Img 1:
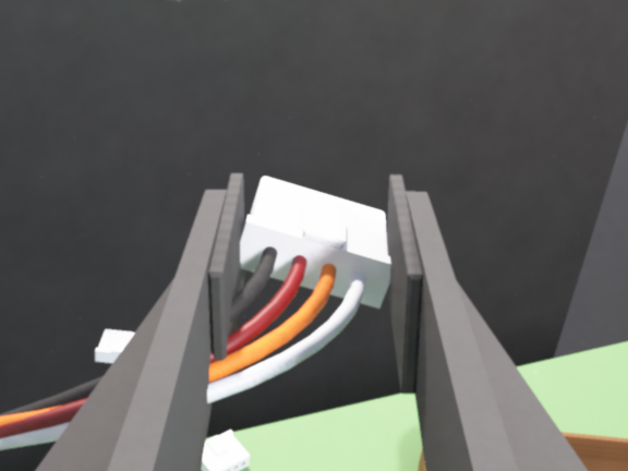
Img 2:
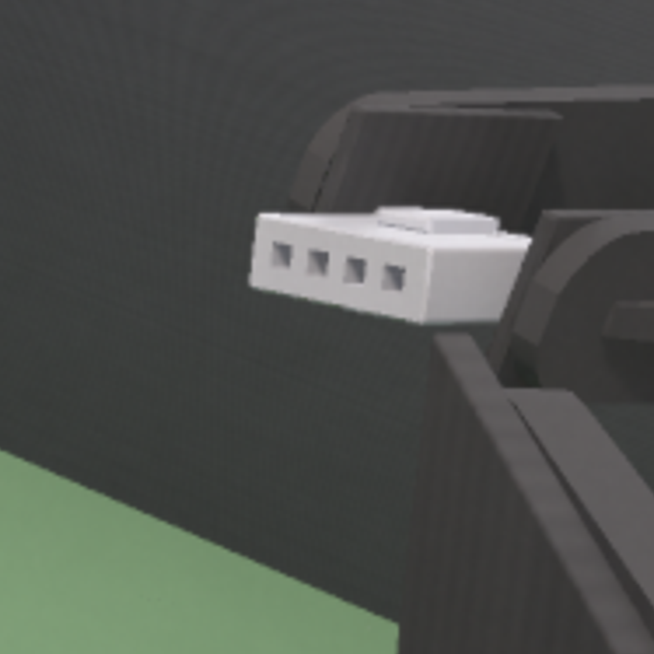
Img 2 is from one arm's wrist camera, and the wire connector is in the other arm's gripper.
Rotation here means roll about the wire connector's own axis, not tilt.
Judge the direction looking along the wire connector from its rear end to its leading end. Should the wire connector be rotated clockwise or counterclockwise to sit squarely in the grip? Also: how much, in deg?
Counterclockwise, 17 deg
